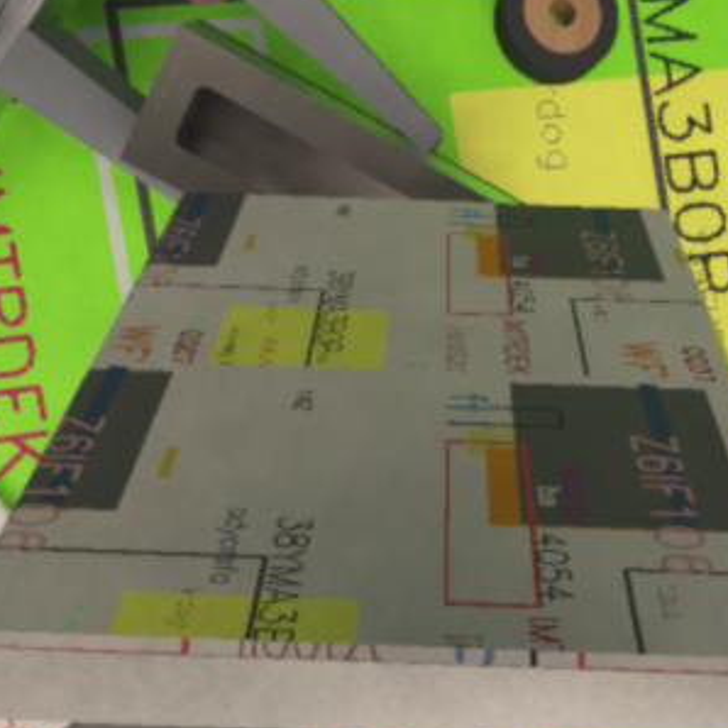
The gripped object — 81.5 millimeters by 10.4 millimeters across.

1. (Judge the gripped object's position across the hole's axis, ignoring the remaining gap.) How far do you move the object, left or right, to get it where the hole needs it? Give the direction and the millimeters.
4.2 mm left
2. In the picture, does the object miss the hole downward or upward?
It misses upward in the picture.
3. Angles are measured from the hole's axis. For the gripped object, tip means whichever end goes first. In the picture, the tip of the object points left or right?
right
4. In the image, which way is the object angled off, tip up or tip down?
Tip up
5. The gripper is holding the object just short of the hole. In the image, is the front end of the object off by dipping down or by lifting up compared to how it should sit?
up
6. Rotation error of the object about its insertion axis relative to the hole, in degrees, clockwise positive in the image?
-27.5
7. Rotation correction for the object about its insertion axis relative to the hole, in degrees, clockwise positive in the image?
+27.5
